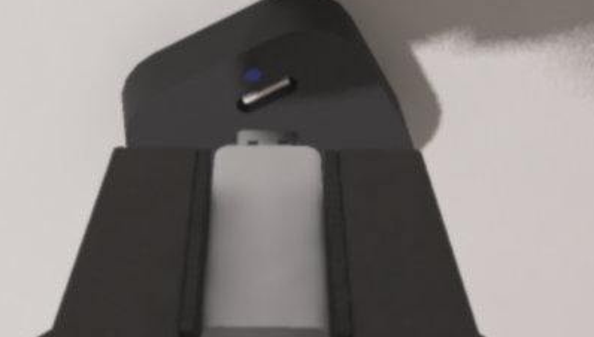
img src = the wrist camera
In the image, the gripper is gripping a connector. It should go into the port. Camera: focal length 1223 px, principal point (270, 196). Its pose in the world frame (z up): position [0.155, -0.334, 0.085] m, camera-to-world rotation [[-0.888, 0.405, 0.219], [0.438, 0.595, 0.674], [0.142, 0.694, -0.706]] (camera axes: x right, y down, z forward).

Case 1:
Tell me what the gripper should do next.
Swing the connector's rear end 6° right and 13° to the far side, pivoting on its tip. Twist it 28° counterclockwise, as seen from its rear end. Shift the connector 1 mm right and 3 mm to the far side. Then push it straight in.

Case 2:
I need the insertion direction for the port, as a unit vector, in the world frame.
[0.00, 0.00, -1.00]

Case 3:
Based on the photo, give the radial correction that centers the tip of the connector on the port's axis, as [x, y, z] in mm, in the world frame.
[-0.1, 3.4, 0.0]

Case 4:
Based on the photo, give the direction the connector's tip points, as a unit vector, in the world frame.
[-0.04, 0.25, -0.97]

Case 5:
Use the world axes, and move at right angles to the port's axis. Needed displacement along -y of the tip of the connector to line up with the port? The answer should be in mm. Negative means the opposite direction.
-3

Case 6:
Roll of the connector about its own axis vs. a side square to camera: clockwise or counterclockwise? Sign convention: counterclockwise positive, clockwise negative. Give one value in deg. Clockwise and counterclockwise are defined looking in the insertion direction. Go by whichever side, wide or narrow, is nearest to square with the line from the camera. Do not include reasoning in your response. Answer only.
0

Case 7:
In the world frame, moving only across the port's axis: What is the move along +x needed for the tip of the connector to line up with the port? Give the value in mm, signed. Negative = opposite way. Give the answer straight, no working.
0

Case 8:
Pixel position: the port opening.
(267, 95)

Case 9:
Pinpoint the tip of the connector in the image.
(267, 138)

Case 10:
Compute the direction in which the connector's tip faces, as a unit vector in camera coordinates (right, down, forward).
[0.00, -0.54, 0.84]

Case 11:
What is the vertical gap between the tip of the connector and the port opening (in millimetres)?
12 mm

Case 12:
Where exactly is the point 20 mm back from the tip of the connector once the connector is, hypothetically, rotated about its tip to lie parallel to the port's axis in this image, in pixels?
(292, 255)

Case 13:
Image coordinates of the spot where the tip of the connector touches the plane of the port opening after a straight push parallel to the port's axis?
(255, 78)

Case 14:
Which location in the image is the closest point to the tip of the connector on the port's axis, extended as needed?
(280, 154)

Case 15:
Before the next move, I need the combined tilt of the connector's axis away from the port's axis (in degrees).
14°
